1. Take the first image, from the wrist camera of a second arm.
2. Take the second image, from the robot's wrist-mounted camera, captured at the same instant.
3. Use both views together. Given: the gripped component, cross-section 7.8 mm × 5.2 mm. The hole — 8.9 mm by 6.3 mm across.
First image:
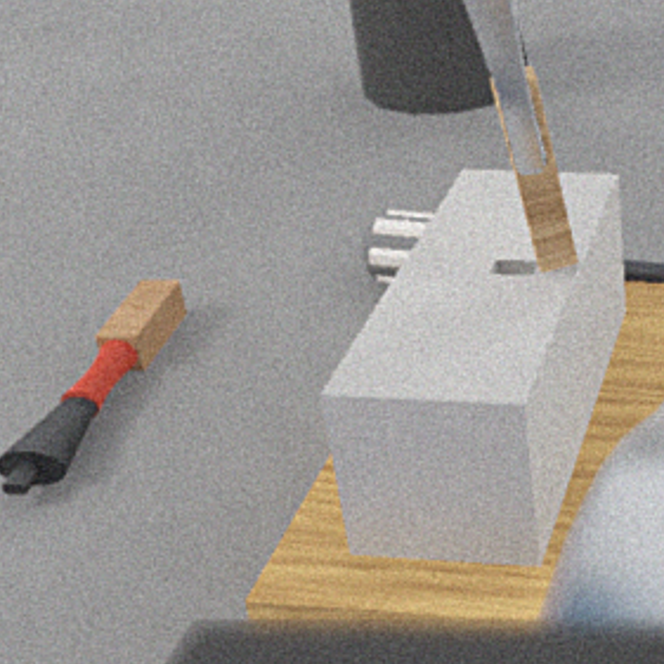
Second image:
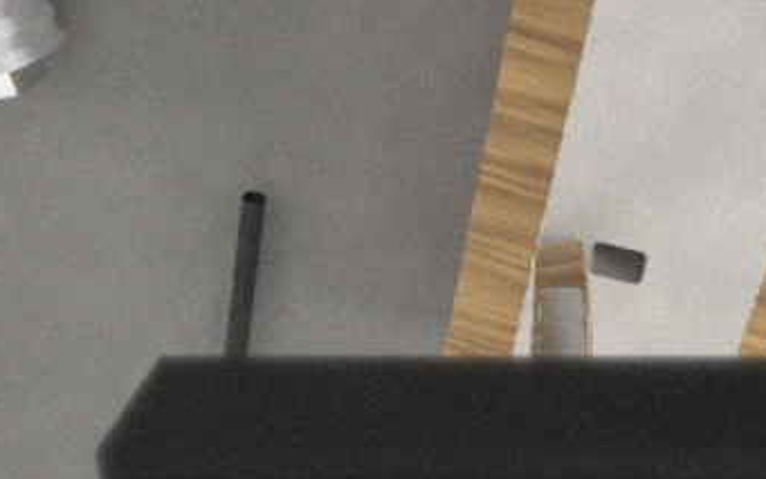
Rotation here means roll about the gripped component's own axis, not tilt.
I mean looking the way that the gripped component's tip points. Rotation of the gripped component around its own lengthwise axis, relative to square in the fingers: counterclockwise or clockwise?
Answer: Counterclockwise
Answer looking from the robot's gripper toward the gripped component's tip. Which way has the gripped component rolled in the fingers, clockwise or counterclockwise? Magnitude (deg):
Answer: Counterclockwise, 10.8°
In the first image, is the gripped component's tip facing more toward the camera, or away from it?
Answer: Away
